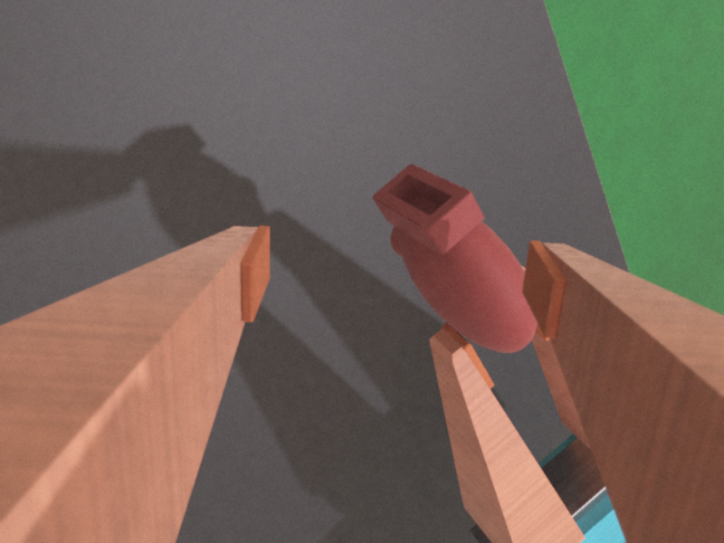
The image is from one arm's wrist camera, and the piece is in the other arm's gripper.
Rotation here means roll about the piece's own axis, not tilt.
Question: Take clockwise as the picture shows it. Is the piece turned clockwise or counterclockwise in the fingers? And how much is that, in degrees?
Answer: counterclockwise, 3°

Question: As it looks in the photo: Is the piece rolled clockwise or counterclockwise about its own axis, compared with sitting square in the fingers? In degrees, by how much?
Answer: counterclockwise, 3°

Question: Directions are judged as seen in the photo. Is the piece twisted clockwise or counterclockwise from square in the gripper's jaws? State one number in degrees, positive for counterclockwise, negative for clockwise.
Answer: 3
